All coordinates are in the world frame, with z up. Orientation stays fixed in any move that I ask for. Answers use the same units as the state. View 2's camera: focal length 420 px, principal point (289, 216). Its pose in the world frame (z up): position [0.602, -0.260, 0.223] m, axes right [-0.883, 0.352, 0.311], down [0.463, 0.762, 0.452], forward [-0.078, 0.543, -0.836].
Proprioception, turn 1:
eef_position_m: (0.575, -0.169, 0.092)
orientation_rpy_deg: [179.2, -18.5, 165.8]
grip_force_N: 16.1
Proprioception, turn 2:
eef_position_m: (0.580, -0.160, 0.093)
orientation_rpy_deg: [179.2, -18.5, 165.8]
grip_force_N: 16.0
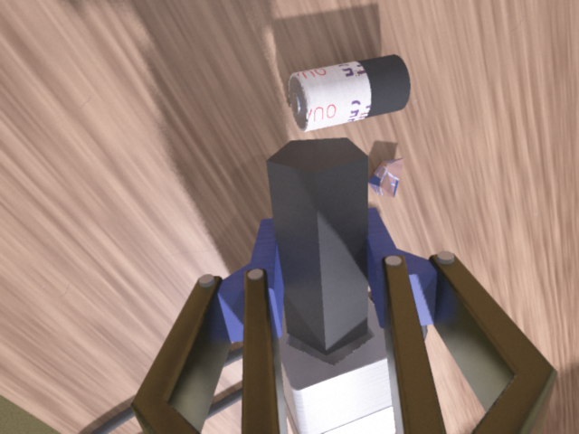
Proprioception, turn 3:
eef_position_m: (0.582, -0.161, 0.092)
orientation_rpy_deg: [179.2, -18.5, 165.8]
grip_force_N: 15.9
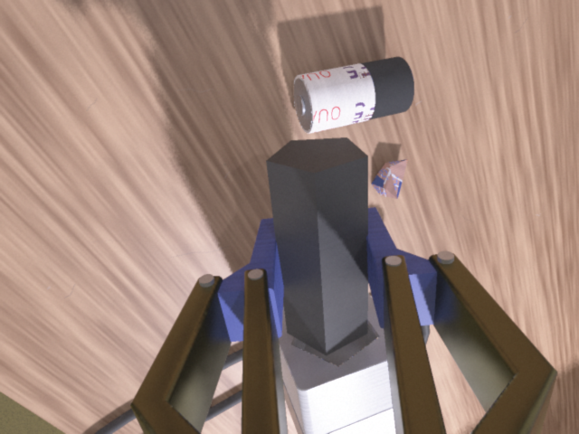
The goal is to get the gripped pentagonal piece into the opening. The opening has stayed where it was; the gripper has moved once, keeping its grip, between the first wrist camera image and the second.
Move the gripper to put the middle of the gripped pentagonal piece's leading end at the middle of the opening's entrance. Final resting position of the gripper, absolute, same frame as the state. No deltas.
(0.581, -0.156, 0.092)
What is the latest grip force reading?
15.9 N
